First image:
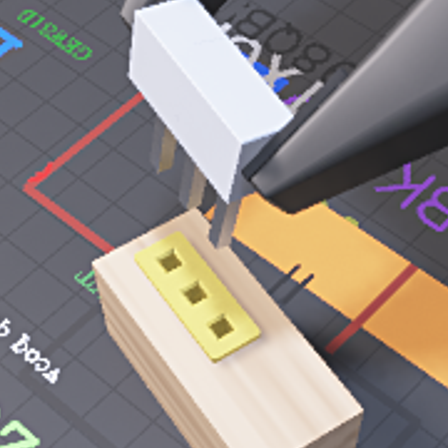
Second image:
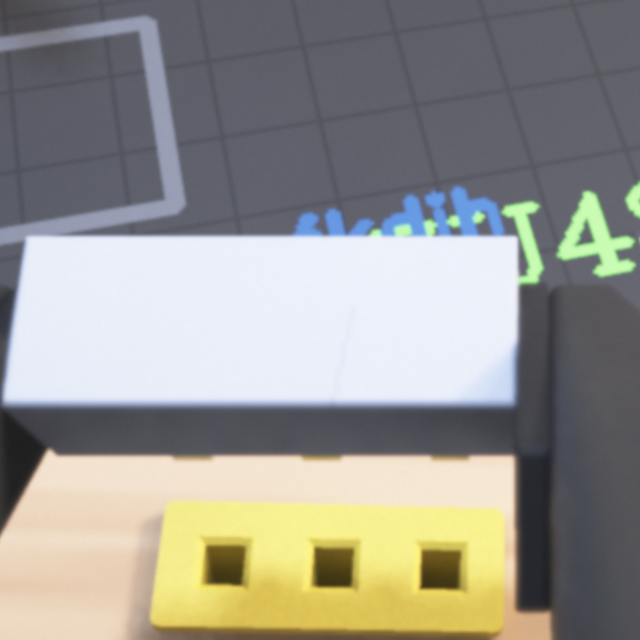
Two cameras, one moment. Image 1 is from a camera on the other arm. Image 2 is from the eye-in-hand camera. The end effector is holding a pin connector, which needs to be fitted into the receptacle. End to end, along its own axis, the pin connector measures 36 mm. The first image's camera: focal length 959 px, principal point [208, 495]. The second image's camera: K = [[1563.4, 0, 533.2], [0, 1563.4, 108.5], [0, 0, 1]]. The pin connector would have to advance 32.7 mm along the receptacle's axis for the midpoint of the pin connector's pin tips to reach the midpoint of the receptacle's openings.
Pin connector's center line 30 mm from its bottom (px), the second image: [276, 343]
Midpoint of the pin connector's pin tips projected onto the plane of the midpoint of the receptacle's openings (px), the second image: [332, 568]
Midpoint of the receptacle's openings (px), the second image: [332, 565]

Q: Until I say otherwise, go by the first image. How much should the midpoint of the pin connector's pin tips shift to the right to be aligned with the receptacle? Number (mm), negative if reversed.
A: -0.3
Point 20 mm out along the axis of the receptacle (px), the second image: [327, 492]

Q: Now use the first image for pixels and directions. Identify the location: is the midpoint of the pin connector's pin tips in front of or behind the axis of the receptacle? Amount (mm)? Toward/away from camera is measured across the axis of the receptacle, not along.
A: Behind, 0.2 mm
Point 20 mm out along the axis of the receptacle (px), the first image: [191, 240]
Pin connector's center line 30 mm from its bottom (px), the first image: [211, 91]

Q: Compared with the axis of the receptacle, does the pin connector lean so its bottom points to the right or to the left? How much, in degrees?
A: Left, 11°
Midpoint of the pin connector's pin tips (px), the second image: [323, 442]
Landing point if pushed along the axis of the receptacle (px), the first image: [196, 292]
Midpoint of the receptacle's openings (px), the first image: [195, 293]
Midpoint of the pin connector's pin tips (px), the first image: [189, 202]

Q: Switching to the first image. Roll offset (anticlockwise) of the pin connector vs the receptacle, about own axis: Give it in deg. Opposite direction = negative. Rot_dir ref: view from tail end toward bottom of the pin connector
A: 0
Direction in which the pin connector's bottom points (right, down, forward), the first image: [-0.16, 0.44, 0.89]
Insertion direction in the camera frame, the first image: [0.04, 0.41, 0.91]
